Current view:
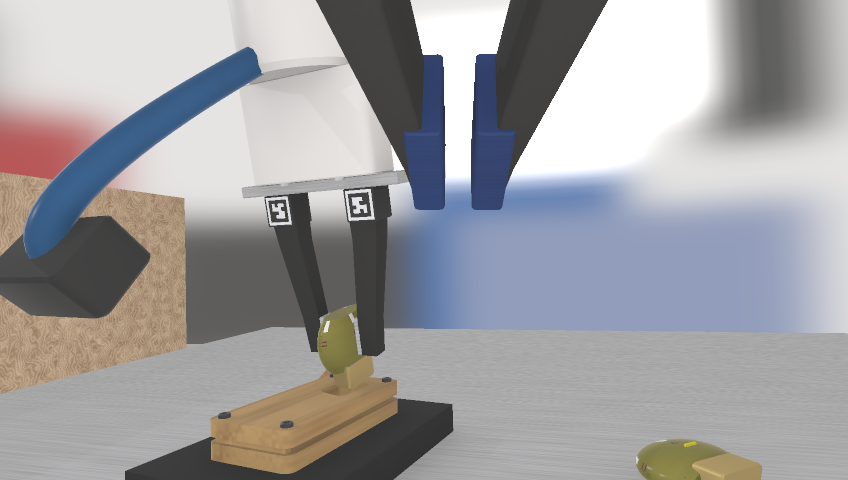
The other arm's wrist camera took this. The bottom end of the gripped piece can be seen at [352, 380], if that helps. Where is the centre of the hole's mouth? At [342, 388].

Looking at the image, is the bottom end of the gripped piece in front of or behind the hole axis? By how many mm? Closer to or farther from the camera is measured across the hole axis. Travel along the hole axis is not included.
Can't tell exactly from this view: somewhere between 0.0 mm and 10.0 mm behind. I'd look again from closer, or from another side.

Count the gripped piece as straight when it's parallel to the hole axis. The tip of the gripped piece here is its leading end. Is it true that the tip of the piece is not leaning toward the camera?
Yes

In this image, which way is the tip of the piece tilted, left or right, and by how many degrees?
Right, 6.5 degrees

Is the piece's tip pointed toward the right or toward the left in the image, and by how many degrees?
Toward the right, 6.5°

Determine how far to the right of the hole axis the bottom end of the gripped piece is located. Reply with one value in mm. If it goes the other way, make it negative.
5.4

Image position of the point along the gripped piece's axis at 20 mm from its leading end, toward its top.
[347, 346]

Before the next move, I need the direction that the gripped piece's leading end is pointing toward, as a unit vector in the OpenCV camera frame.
[0.11, 0.98, 0.16]

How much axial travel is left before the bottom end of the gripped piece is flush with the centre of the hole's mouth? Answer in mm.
2.6 mm

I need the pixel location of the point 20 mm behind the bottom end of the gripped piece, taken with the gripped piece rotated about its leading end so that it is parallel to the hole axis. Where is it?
[351, 344]

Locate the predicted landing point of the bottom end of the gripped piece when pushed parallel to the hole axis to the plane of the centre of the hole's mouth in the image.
[352, 384]

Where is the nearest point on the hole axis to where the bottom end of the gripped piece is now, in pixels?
[342, 383]
